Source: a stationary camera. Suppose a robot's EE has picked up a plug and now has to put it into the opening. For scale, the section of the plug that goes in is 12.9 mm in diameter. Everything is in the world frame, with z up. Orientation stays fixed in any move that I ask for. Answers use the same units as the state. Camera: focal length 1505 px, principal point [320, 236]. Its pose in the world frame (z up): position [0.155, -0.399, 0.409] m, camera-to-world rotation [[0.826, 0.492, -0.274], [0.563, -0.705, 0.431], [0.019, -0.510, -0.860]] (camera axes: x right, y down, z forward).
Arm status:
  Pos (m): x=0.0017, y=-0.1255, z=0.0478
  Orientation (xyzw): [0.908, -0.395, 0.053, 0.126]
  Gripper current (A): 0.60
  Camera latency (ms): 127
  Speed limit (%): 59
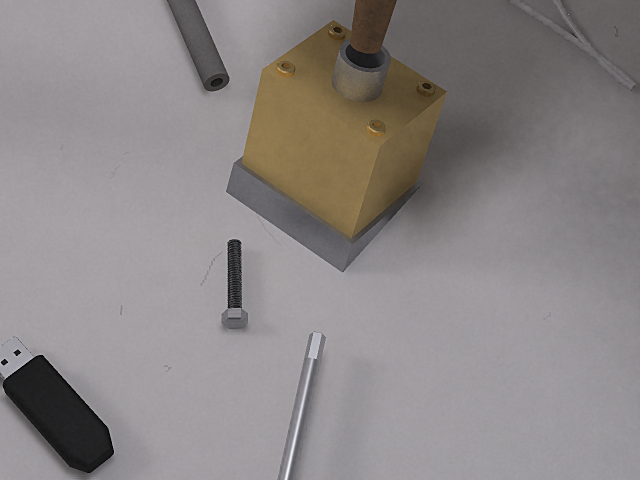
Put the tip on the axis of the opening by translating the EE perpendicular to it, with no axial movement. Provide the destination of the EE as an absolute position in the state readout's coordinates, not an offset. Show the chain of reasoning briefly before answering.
Now at x=0.0017, y=-0.1255, z=0.0478
Move by x=-0.0006, y=0.0035, z=-0.0010
x: 0.0017 - 0.0006 = 0.0011
y: -0.1255 + 0.0035 = -0.1220
z: 0.0478 - 0.0010 = 0.0468
Final answer: x=0.0011, y=-0.1220, z=0.0468
